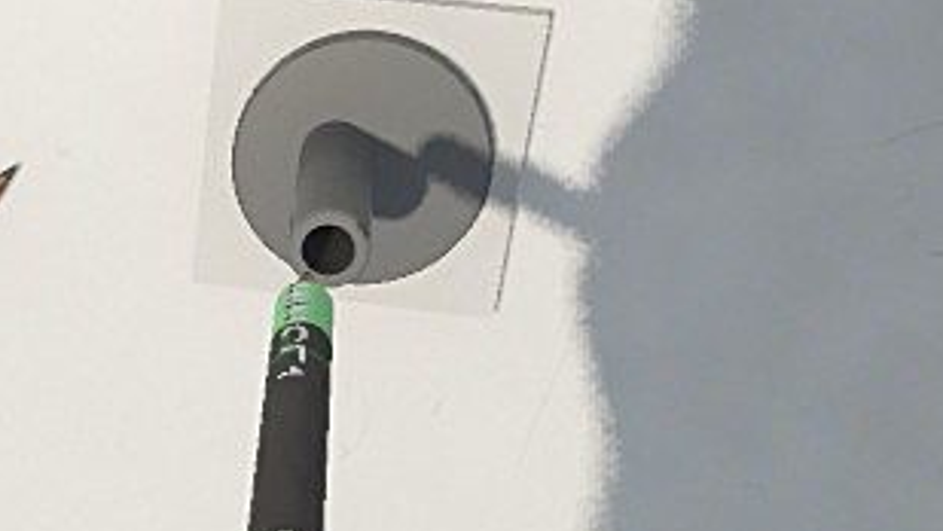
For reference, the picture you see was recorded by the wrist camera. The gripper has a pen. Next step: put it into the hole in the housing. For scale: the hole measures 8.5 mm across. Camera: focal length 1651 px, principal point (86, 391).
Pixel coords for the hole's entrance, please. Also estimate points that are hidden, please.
(328, 250)
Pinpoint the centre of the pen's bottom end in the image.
(307, 273)
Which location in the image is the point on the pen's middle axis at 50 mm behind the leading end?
(292, 452)
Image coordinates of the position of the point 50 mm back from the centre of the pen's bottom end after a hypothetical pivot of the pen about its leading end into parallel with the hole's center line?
(288, 444)
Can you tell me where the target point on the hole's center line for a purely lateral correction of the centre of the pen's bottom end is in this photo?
(320, 345)
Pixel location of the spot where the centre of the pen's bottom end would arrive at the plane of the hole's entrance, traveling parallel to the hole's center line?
(317, 186)
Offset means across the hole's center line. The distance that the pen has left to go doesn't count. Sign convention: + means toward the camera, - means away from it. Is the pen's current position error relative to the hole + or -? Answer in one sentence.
The error is +.
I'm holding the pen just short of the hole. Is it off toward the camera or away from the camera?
It's off toward the camera.
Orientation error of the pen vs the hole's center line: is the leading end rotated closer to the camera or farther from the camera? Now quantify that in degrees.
closer, 1°
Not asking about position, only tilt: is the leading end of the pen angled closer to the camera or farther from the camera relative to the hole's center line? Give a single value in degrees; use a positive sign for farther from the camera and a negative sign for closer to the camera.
-1
